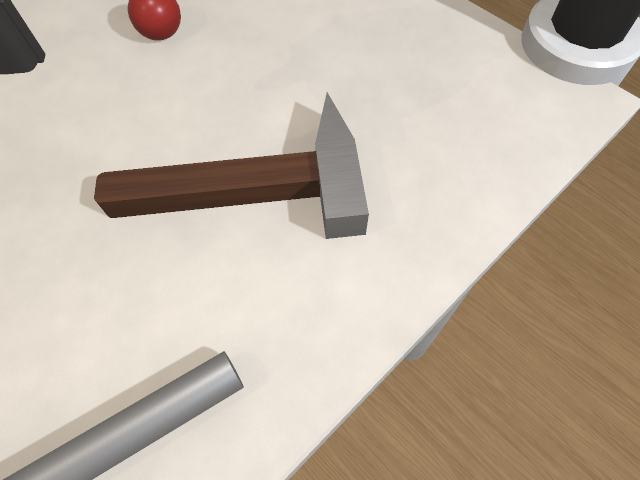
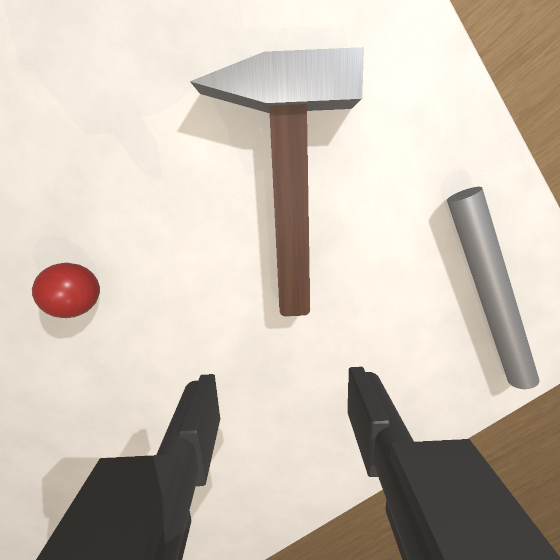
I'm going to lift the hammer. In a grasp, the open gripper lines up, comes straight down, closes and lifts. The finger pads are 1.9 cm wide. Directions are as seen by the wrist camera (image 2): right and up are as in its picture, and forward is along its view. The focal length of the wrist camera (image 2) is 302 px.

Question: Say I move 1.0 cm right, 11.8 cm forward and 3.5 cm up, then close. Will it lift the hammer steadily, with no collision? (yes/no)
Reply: no

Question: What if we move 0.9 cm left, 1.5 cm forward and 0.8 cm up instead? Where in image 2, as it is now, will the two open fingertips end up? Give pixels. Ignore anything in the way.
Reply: [204, 366] and [319, 360]

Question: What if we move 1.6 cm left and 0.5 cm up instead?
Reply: [177, 385] and [307, 378]

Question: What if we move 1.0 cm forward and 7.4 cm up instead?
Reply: [222, 212] and [342, 207]

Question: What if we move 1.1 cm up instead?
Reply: [217, 369] and [347, 363]

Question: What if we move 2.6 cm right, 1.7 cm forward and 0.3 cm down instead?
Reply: [284, 388] and [397, 382]

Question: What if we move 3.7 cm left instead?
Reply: [123, 397] and [253, 390]

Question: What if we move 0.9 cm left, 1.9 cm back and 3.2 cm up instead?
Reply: [179, 322] and [333, 315]
